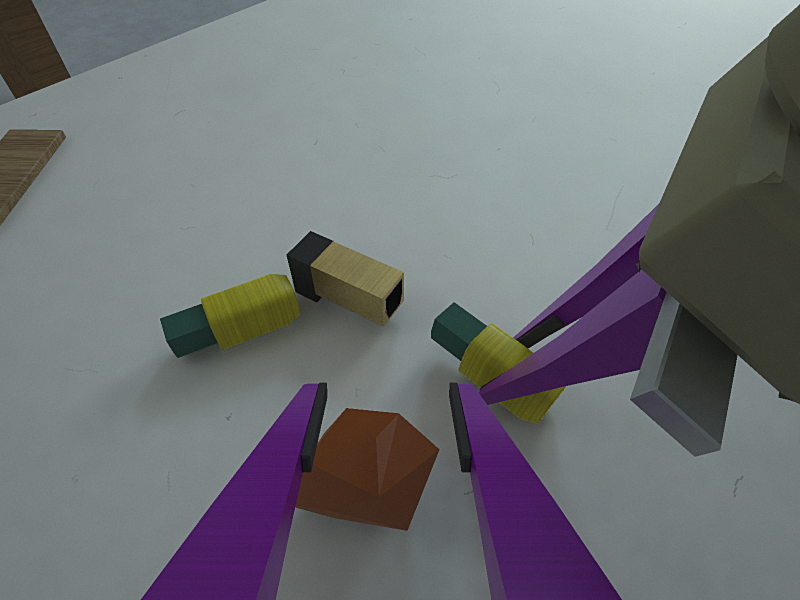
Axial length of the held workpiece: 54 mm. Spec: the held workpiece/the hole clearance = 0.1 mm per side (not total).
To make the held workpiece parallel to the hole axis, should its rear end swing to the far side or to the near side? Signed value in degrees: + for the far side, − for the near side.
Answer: +2
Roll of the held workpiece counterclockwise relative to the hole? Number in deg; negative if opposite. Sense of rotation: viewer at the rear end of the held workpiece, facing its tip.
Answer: -6
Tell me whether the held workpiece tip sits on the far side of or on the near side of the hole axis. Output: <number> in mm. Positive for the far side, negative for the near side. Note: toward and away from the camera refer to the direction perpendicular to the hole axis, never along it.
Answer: 0.0
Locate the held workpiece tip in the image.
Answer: [440, 321]
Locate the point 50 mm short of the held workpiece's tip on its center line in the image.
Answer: [543, 398]
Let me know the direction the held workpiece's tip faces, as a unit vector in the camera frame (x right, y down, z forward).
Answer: [-0.75, -0.57, 0.34]
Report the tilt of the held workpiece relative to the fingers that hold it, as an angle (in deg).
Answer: 71°
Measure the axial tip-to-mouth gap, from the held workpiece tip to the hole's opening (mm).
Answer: 22.3 mm
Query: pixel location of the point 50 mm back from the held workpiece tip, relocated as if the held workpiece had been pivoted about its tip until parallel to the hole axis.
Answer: [557, 374]
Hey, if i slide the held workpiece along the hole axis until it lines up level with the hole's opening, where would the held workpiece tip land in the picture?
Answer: [394, 300]
